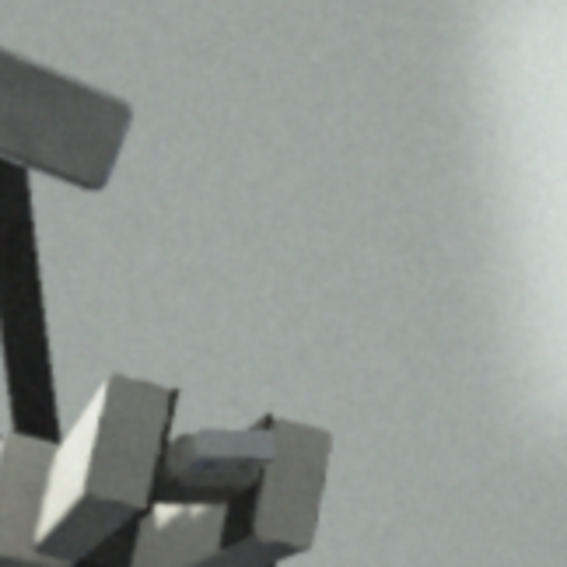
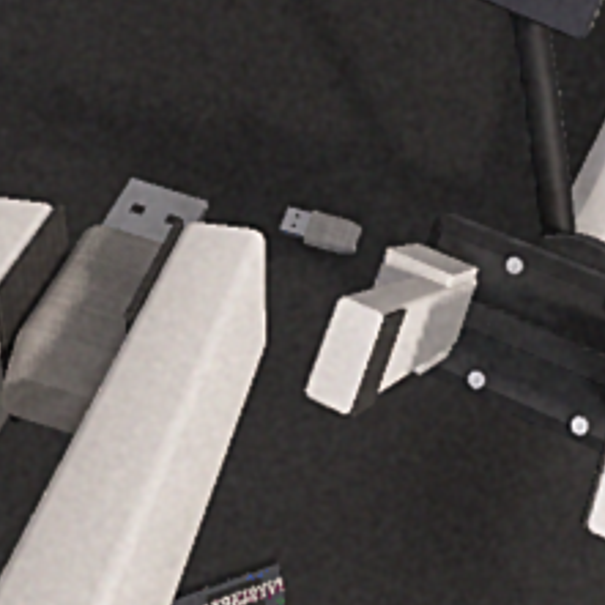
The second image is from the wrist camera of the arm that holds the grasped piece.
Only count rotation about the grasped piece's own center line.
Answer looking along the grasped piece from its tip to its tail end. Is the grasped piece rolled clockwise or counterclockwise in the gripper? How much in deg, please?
13° counterclockwise
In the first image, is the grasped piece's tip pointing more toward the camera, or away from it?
toward
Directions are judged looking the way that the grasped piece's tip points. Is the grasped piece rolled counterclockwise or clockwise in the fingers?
clockwise
